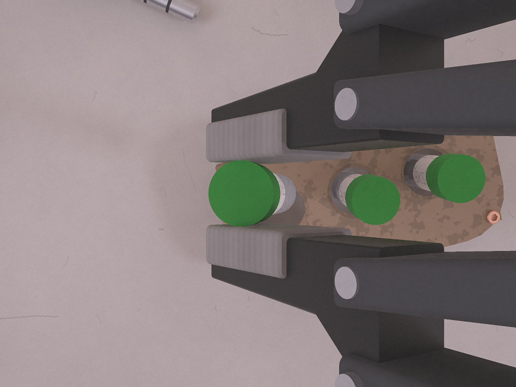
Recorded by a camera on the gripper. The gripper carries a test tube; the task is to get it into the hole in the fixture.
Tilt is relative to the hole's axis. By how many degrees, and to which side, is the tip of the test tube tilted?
13° to the right

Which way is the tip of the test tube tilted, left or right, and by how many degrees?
Right, 13 degrees

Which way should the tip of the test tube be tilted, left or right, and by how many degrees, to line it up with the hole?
Left, 13 degrees

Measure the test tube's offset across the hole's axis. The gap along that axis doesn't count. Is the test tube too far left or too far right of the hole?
left

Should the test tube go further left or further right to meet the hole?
right

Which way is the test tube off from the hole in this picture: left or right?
left

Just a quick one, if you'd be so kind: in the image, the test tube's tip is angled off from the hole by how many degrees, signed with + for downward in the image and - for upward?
+6°

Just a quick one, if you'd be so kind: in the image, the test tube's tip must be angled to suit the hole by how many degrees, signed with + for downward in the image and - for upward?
-6°

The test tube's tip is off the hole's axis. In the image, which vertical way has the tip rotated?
Down

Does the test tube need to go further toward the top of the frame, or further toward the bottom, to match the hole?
Further toward the bottom

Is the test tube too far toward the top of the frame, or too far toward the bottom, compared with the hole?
Too far toward the top
